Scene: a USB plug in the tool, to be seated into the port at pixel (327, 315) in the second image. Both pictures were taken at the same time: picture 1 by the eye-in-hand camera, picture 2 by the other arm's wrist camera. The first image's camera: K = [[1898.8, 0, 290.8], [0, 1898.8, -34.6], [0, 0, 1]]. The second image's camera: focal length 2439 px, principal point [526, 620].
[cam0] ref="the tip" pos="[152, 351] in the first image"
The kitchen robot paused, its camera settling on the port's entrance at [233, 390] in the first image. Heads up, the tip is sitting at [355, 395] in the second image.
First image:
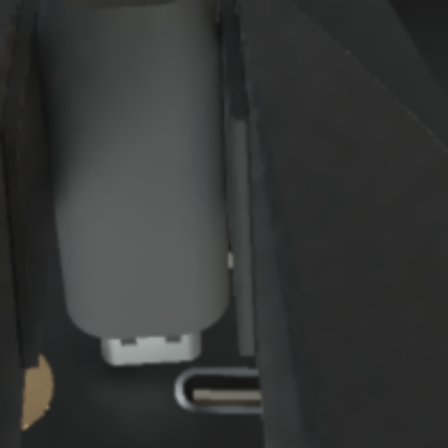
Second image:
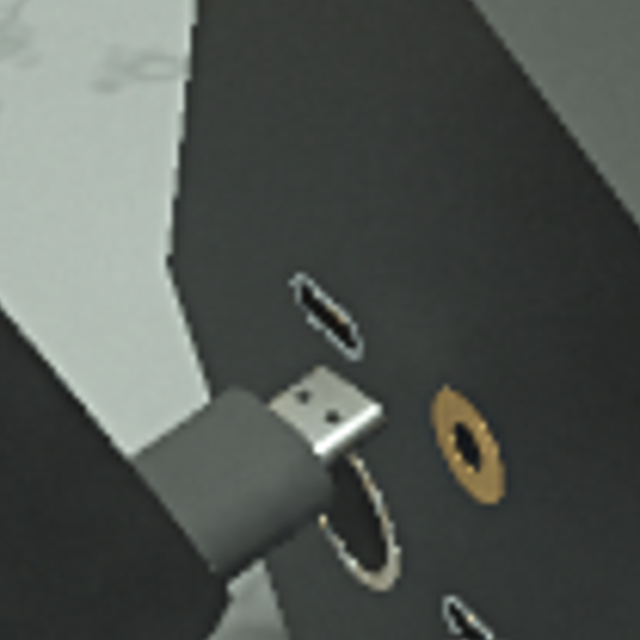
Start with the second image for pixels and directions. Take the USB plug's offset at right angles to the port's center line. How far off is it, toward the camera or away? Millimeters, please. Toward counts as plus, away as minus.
+4 mm
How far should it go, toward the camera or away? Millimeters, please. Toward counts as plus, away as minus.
-4 mm
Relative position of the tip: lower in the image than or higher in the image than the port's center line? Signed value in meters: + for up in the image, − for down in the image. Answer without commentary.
-0.006
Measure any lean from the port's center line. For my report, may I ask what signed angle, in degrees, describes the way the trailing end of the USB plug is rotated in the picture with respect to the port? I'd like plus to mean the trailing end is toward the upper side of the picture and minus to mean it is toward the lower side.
-10°
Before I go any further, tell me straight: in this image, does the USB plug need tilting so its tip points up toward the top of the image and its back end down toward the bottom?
No
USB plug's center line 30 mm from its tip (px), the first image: [133, 106]
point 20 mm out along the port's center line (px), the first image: [258, 268]
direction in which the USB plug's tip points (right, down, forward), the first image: [0.00, 0.74, 0.67]
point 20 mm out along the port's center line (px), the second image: [99, 415]
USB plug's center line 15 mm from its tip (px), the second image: [200, 504]
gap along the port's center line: 0.002 m
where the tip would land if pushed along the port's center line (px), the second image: [377, 385]
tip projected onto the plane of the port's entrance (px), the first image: [150, 363]
